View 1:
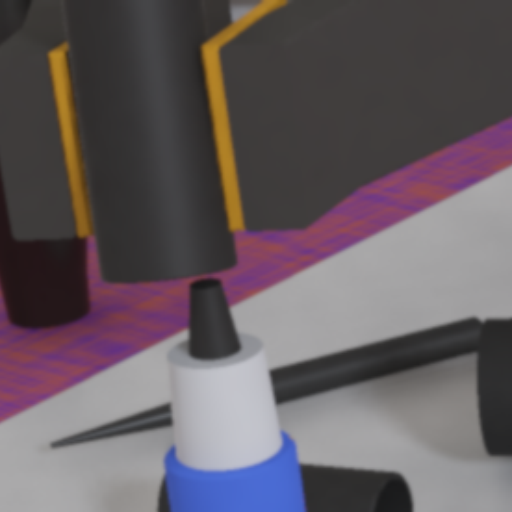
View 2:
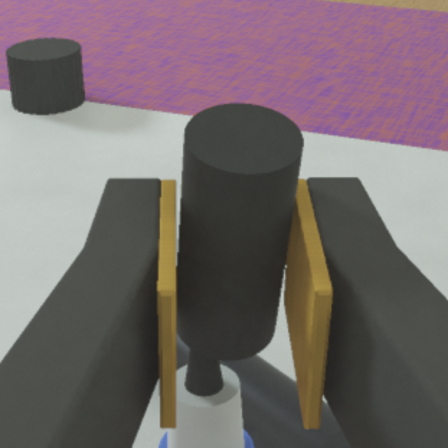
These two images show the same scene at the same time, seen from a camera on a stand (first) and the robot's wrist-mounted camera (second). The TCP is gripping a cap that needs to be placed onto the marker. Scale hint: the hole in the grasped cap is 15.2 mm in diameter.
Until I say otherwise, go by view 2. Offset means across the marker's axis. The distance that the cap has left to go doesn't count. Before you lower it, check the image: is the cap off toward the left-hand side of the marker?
No

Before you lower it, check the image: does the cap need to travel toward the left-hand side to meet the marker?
Yes

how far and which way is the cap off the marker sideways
3.7 mm right

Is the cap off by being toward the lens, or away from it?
Away from the lens, 1.9 mm.

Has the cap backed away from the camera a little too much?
Yes

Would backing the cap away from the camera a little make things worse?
Yes

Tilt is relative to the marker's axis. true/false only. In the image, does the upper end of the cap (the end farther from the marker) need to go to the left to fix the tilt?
true

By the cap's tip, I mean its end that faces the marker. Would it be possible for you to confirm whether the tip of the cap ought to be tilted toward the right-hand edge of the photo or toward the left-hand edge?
It ought to be tilted toward the right-hand edge.

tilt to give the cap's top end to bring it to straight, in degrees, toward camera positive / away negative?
-13°

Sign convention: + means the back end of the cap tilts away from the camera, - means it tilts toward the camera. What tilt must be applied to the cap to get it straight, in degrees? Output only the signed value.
+13

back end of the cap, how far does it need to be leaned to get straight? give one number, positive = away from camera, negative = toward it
+13°
